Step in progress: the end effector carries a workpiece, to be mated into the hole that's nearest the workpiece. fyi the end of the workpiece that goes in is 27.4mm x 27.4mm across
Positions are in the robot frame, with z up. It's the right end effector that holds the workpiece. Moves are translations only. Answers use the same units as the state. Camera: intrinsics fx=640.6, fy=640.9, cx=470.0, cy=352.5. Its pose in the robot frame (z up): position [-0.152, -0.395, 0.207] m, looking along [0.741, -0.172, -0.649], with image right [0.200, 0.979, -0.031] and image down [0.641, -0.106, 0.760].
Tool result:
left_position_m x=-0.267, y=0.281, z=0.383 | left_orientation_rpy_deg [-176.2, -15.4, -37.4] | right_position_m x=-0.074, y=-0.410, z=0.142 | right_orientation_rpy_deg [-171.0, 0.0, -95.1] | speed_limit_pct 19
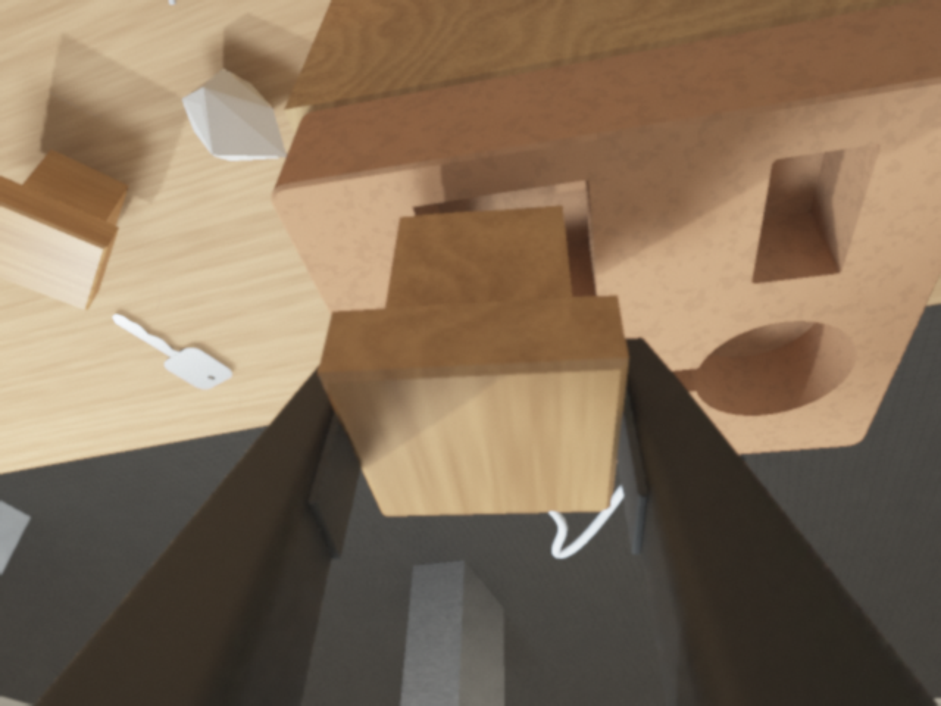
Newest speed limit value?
19%
